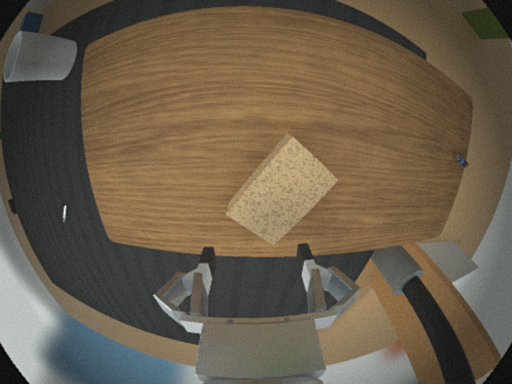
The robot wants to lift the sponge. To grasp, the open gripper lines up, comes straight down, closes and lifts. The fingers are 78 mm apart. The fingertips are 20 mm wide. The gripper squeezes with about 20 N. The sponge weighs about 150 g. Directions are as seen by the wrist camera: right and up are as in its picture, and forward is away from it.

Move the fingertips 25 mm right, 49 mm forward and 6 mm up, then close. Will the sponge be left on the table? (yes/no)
yes

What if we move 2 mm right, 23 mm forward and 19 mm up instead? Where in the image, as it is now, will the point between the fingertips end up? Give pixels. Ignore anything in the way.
(257, 230)

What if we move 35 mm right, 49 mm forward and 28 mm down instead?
(284, 262)

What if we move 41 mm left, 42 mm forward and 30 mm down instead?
(222, 265)

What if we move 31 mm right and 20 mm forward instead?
(285, 248)
